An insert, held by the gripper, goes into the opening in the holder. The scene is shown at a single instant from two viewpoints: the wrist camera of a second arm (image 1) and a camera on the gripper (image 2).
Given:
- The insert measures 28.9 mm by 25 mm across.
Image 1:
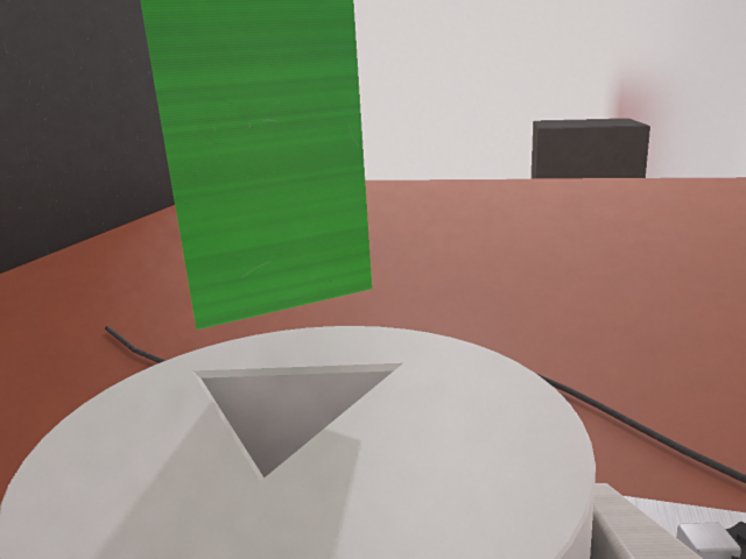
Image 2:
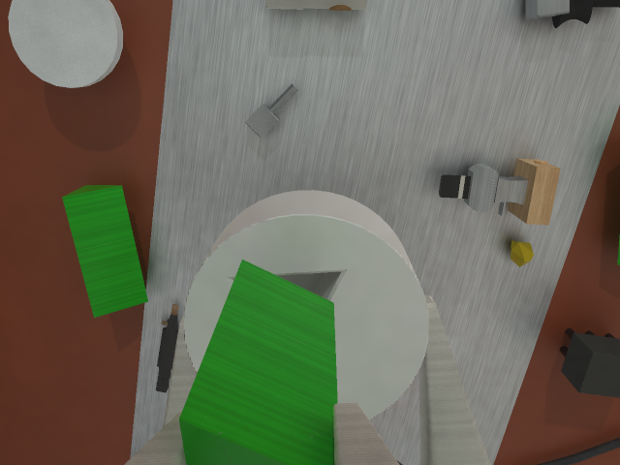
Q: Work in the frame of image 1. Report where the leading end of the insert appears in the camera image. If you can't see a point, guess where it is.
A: (272, 292)
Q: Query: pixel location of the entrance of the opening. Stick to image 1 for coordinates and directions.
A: (287, 397)
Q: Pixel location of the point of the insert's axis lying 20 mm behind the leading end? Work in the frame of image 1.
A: (258, 173)
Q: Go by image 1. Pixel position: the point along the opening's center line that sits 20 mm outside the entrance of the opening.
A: (274, 280)
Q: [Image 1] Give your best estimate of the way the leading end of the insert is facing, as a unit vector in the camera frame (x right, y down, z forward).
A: [0.06, 0.94, 0.34]
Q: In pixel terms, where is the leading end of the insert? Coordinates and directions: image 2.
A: (275, 304)
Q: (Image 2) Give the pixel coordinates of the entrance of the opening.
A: (289, 305)
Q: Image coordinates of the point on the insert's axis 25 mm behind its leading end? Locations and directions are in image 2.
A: (266, 352)
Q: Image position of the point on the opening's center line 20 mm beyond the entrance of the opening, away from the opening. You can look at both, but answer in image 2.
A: (284, 336)
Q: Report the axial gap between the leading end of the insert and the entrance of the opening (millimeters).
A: 15 mm
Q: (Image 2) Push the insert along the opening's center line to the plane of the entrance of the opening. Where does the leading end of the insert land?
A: (280, 283)
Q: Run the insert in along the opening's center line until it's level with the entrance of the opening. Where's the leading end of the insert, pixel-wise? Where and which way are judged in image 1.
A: (282, 375)
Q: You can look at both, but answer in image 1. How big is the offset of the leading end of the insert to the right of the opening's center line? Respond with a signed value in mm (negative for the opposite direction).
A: -1
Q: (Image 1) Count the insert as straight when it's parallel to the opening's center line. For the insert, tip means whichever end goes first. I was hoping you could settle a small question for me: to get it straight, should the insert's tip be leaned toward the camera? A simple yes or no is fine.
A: Yes
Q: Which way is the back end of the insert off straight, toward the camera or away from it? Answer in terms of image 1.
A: Toward the camera, by 2°.
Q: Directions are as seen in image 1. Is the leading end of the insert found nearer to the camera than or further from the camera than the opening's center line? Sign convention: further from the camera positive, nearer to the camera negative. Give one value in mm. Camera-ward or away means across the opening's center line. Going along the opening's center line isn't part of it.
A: 8
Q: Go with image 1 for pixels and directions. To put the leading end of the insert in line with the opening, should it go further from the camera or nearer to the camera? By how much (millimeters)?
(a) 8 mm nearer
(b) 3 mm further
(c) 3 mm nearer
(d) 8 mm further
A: a
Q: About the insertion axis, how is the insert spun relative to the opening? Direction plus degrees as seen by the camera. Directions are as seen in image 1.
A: CW 32°
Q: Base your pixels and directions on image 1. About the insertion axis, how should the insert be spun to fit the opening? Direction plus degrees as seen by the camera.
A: CCW 32°
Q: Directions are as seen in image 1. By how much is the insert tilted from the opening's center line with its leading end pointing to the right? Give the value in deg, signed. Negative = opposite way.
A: 1
